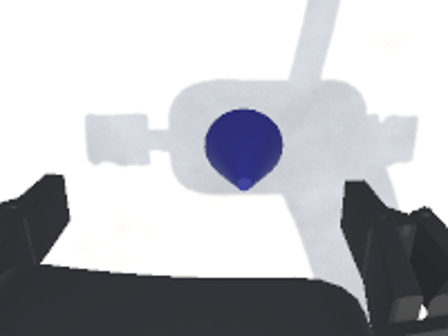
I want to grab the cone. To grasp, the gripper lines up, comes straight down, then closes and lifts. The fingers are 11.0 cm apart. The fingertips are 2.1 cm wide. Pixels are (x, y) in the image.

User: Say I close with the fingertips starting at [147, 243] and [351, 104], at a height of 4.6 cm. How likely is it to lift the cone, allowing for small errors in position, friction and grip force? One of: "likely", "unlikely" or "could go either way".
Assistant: could go either way
